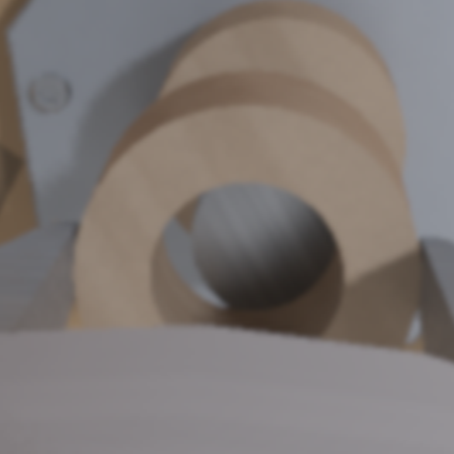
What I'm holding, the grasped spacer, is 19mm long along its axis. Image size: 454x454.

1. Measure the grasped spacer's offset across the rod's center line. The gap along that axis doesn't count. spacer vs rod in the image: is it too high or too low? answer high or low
high
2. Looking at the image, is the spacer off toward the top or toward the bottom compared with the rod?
It's off toward the top of the image.
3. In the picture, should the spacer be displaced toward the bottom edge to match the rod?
Yes
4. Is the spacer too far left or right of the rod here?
left
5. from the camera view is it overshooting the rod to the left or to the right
to the left
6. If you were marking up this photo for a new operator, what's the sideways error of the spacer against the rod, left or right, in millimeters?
Left, 2.6 mm
